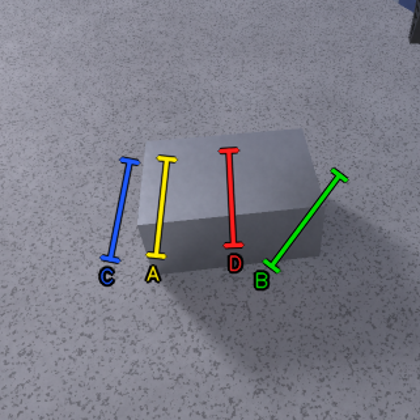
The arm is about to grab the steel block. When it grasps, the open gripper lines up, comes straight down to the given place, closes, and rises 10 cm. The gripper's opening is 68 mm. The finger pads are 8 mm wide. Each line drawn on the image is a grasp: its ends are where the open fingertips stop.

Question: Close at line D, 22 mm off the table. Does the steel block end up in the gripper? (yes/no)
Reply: yes
